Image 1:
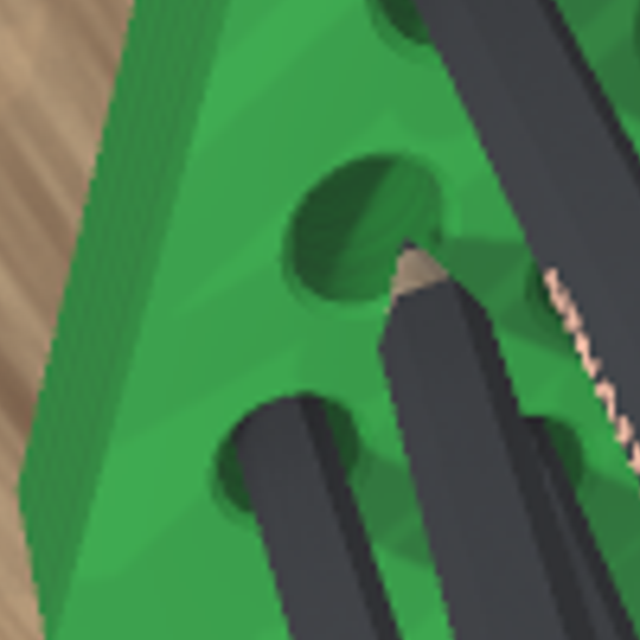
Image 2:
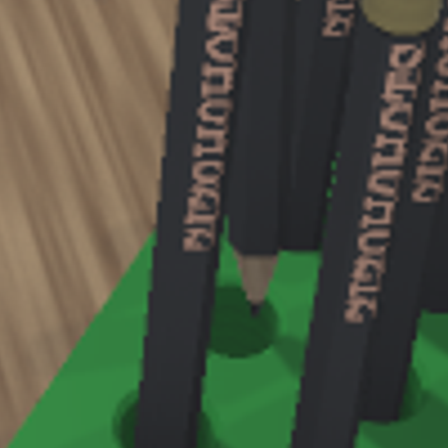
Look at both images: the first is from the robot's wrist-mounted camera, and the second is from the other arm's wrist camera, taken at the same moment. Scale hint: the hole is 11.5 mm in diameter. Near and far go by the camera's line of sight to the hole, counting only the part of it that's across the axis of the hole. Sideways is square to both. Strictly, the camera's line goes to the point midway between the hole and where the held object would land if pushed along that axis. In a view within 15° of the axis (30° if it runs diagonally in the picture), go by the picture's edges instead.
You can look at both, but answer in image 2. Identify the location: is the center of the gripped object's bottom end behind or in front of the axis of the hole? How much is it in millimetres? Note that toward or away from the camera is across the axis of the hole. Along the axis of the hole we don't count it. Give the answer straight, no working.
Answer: 0 mm

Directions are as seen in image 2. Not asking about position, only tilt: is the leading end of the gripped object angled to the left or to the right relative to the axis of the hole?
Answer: Right

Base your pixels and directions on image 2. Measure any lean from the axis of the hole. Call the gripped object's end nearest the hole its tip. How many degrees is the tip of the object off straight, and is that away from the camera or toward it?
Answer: 5.2°, toward the camera

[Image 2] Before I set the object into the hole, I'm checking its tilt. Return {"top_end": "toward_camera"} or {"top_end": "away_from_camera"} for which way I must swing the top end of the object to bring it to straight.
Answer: {"top_end": "toward_camera"}

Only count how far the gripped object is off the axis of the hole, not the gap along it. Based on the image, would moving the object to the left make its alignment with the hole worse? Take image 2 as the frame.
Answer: No

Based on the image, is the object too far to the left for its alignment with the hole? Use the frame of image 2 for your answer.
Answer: No

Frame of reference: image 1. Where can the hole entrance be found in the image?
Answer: (370, 238)

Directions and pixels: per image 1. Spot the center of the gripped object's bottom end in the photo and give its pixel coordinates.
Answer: (407, 243)

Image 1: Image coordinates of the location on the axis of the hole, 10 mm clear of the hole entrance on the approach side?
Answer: (399, 313)

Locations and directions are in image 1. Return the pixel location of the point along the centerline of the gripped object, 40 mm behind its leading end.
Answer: (495, 544)

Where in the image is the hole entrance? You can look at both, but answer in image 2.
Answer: (235, 316)

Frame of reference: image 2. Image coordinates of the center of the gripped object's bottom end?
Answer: (255, 315)

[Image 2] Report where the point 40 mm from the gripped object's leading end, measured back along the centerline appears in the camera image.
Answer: (262, 65)

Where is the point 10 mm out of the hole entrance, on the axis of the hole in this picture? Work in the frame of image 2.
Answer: (242, 263)

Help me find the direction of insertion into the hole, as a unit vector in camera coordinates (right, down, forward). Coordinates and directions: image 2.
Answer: [-0.06, 0.80, 0.59]

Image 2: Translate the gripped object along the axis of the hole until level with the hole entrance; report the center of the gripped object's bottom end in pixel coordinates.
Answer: (254, 321)

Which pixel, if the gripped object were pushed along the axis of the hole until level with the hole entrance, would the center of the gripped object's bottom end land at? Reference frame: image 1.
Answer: (403, 234)
